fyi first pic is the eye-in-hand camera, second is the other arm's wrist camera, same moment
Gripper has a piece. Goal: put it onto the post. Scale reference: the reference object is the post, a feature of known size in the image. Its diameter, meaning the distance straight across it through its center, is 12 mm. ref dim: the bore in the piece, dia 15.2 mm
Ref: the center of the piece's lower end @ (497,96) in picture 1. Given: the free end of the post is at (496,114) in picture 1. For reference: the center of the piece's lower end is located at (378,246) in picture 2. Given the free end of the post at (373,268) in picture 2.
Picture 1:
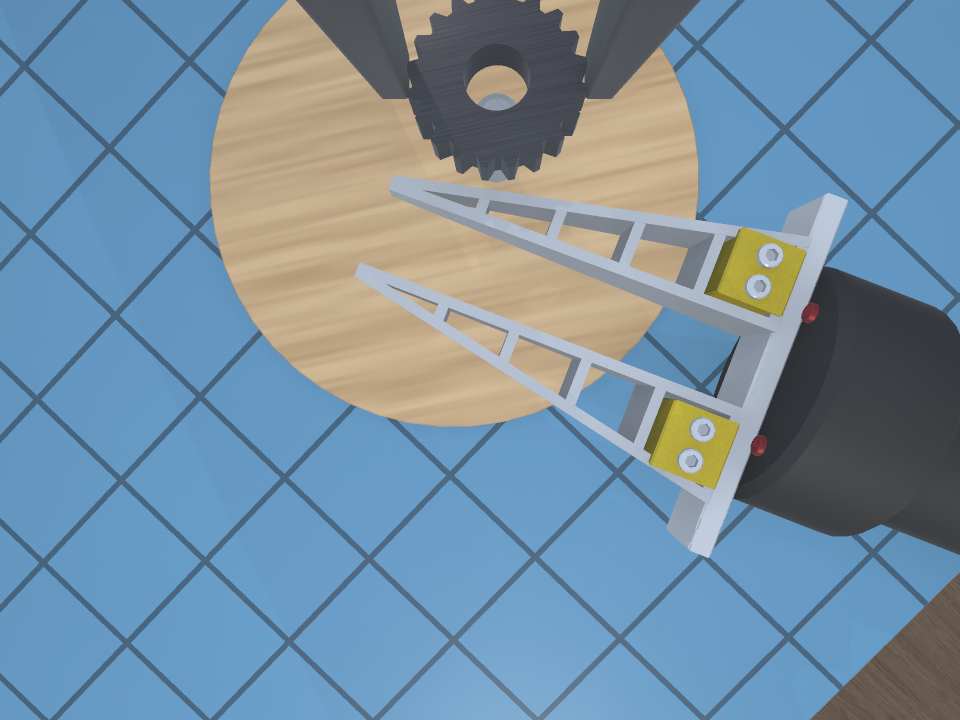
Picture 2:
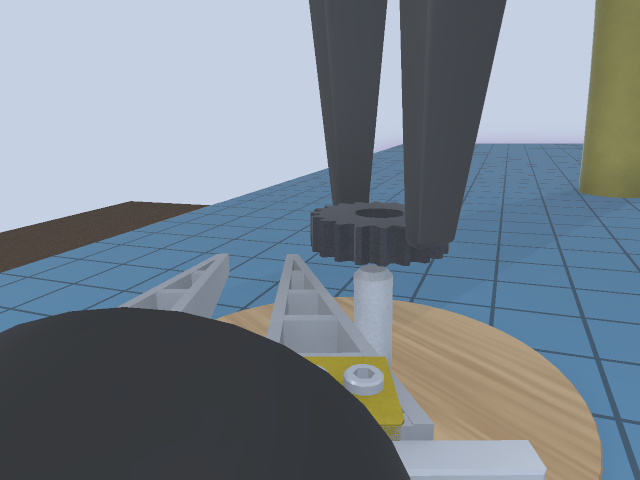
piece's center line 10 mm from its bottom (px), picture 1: (496,77)
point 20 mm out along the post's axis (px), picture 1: (497,81)
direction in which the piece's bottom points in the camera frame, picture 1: [0.03, 0.00, 1.00]
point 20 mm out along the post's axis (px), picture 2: (373,204)
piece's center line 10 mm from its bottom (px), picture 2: (379,214)
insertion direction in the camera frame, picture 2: [0.03, 0.97, 0.26]
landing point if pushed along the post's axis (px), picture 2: (378,267)
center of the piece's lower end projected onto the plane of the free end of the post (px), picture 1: (496,106)
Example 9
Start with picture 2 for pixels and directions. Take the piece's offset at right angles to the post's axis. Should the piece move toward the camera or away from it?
toward
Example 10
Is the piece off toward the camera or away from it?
away
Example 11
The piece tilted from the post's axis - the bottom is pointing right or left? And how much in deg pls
1.2 degrees left
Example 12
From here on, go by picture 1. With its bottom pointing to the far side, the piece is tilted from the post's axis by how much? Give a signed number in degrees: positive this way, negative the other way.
-1.6
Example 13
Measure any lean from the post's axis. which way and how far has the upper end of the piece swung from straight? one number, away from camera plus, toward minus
+1.6°
